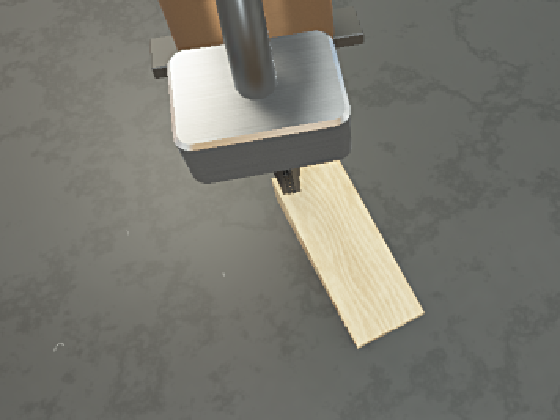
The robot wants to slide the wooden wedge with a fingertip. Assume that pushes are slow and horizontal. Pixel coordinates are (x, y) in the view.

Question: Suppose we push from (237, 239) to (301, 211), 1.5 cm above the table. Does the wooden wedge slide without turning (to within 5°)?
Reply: No
